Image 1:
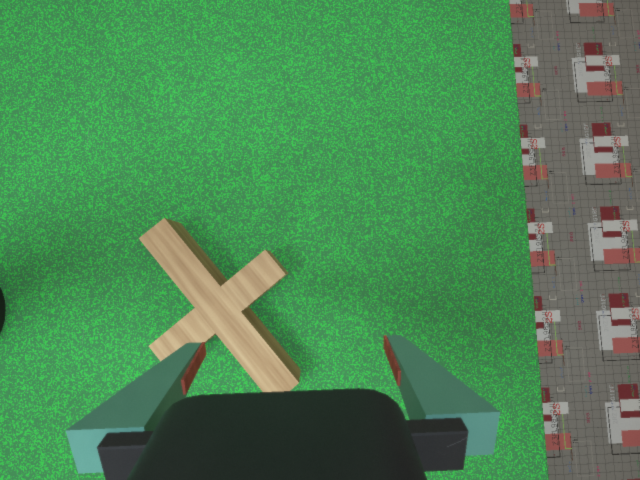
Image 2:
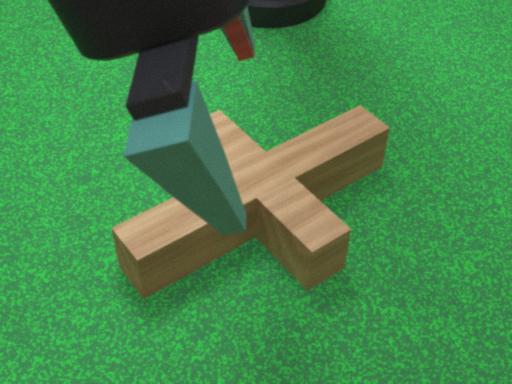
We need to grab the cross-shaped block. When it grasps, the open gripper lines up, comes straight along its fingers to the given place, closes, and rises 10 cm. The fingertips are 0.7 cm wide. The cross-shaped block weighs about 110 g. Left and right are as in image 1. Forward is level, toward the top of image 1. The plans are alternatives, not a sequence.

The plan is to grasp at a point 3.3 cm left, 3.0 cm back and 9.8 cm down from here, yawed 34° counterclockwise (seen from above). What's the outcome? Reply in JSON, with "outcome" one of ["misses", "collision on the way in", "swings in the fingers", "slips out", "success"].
{"outcome": "success"}

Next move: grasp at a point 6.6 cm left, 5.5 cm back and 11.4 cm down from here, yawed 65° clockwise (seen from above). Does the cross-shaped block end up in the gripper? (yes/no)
no

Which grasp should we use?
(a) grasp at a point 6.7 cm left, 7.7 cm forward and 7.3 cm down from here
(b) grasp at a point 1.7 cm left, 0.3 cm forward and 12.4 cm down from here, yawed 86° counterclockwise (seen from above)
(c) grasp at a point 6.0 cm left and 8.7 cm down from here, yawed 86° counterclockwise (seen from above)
(c)

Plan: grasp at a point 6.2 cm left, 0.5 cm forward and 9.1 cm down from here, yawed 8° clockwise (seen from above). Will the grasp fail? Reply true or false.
false

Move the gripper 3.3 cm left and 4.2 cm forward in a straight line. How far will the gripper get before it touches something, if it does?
All the way

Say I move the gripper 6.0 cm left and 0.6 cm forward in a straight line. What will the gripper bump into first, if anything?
Nothing
